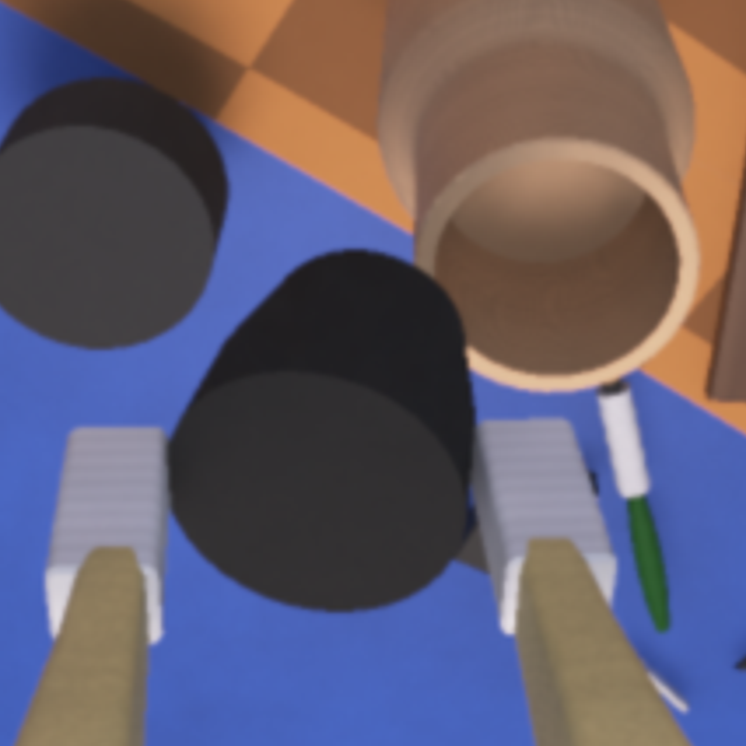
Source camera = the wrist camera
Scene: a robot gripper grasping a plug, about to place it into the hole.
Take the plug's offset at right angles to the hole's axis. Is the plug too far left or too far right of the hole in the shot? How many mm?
Left, 21.5 mm
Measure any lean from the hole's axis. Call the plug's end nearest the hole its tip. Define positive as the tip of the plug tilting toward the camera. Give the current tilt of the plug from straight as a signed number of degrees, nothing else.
2
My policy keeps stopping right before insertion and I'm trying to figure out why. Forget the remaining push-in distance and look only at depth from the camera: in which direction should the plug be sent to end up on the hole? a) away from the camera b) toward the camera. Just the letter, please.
b
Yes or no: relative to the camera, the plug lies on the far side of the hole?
Yes
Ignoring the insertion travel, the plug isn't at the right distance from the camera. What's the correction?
Bring it closer to the camera.
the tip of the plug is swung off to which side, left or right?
right
